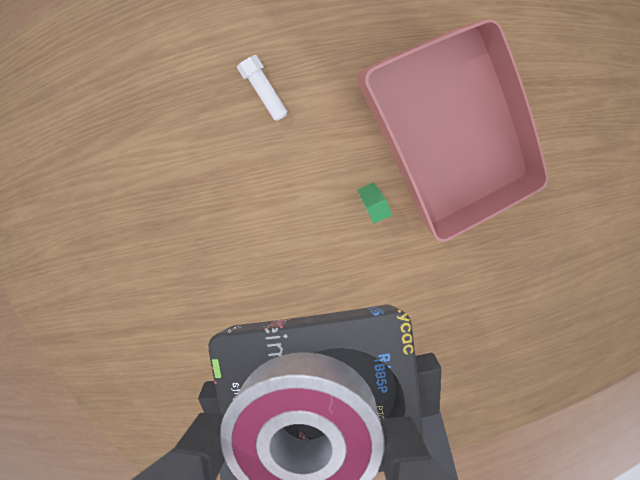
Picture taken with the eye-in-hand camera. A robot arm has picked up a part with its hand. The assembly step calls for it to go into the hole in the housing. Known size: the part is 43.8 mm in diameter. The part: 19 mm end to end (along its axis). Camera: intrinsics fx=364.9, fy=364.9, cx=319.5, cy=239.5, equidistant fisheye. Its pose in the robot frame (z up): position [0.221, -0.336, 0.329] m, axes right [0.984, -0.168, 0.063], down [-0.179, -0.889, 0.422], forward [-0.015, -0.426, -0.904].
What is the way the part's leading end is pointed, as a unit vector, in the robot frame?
[0.02, -0.43, -0.90]
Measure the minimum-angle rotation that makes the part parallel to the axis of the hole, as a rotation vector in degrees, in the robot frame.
[-5, 1, -1]
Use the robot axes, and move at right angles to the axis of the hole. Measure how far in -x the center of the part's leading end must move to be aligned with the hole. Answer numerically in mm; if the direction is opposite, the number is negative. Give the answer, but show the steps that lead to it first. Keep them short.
Move right ≈ 10.3 mm, along [0.97, -0.20, 0.12]
Move away from the camera ≈ 0.4 mm, along [-0.23, -0.84, 0.49]
x: 10.3 × 0.97 + 0.4 × -0.23 = 9.9 mm
Answer: -9.9
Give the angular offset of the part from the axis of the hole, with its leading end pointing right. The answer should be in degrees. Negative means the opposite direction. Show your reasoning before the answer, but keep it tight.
Leading end at [306, 417]
10 mm back along its center line: [303, 433]
If it were straight, that would be at [303, 430]
The difference has a component of 0.2 px left
At about 3.53 px/mm, that's 0.2 / 3.53 = 0.1 mm
Its back end leans asin(0.1 / 10) = 1° that way, so its leading end points right
Answer: 1
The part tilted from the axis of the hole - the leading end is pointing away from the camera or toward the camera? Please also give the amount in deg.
toward, 5°
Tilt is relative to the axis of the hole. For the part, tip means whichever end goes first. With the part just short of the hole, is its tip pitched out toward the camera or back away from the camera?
Out toward the camera
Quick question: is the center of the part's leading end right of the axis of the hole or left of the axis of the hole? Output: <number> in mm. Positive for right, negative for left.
-10.3
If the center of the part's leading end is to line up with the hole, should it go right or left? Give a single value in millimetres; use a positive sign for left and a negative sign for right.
-10.3
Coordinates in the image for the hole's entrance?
[339, 411]
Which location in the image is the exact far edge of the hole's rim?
[334, 467]
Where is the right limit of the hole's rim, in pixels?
[404, 412]
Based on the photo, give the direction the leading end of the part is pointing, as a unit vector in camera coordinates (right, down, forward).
[0.04, 0.00, 1.00]
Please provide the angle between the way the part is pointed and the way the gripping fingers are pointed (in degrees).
1°
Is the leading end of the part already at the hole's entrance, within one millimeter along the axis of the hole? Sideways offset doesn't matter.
no
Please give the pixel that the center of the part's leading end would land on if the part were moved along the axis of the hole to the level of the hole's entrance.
[307, 409]
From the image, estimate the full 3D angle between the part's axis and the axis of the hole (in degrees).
5°
